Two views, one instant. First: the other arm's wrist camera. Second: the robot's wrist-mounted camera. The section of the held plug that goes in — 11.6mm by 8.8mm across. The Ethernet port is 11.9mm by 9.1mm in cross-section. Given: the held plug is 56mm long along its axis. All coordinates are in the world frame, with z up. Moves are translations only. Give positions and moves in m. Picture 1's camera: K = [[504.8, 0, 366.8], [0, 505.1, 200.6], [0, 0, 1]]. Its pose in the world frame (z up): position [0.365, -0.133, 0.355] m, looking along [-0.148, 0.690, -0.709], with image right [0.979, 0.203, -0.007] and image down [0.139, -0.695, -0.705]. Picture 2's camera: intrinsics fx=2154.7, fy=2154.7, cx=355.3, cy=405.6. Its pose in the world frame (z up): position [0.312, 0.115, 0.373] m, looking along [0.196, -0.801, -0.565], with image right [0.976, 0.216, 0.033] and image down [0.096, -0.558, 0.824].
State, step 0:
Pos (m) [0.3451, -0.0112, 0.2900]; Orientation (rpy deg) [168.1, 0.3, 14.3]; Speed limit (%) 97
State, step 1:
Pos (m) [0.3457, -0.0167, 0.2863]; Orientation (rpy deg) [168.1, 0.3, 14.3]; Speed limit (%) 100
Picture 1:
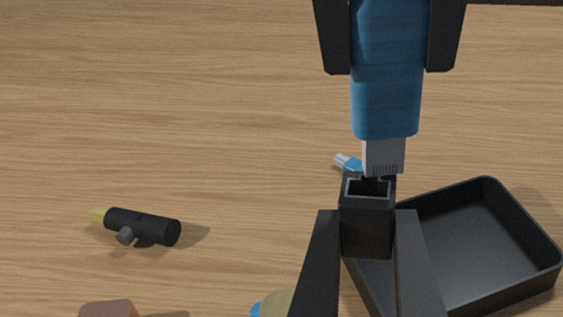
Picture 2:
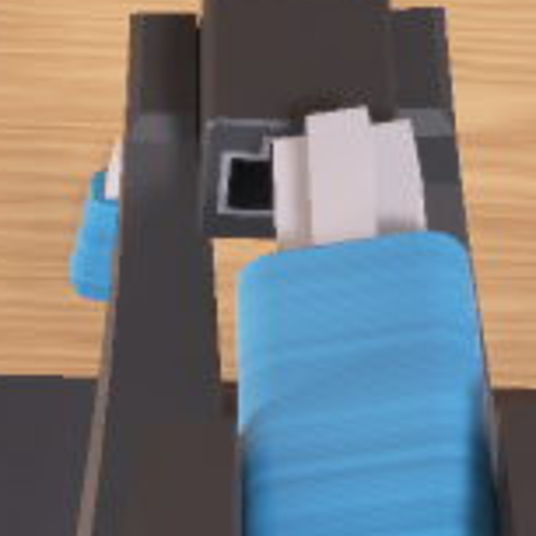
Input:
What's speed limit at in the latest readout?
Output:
100%

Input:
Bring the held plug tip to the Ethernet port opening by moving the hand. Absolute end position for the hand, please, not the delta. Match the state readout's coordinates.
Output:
[0.3427, -0.0238, 0.2843]
